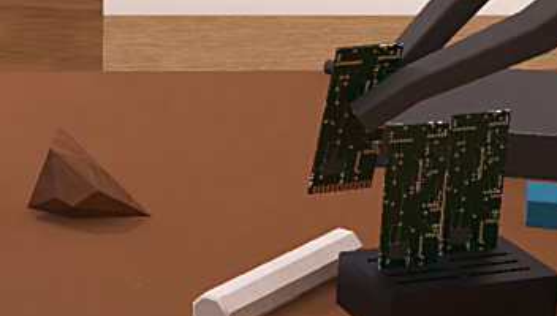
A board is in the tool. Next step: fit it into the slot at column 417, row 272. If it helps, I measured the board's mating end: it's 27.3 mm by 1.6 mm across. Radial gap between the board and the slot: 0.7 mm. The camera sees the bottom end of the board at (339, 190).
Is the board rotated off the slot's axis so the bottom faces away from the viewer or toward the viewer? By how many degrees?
17 degrees away

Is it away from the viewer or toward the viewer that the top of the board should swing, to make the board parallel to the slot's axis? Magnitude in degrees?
17 degrees away

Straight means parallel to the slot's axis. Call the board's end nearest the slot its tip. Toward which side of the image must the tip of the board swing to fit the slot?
Right

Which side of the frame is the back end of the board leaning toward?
Right

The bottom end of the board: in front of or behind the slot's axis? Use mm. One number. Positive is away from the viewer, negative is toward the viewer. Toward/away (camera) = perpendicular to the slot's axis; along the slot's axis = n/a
-17

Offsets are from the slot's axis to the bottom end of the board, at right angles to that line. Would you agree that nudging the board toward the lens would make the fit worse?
Yes

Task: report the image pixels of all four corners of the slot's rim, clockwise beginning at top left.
(385, 274), (446, 267), (449, 270), (388, 277)

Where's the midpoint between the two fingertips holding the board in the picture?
(353, 111)

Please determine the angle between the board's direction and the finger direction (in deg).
52

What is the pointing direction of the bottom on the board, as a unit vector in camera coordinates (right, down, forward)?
[-0.13, 0.76, 0.64]

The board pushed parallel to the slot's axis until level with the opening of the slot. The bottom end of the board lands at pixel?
(333, 281)

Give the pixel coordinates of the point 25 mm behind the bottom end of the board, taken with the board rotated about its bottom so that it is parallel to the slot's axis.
(343, 130)

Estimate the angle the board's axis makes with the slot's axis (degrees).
19
